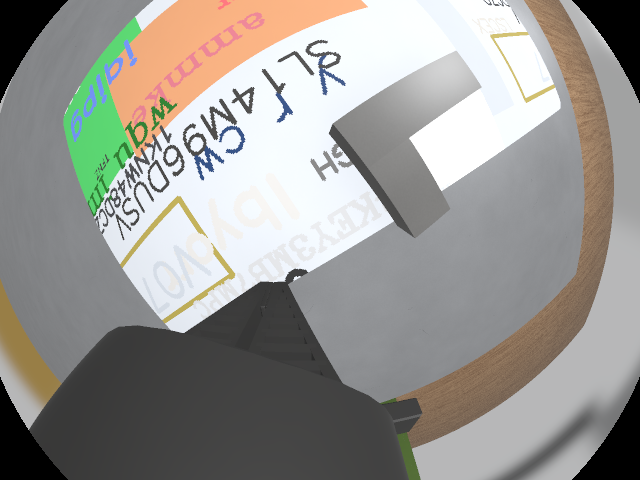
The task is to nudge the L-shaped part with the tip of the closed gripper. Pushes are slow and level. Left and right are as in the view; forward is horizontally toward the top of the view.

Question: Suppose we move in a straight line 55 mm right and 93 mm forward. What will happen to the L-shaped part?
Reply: It slides, and turns clockwise by about 25° (seen from above).

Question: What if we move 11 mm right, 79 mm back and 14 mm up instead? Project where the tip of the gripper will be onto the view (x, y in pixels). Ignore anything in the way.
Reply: (301, 397)
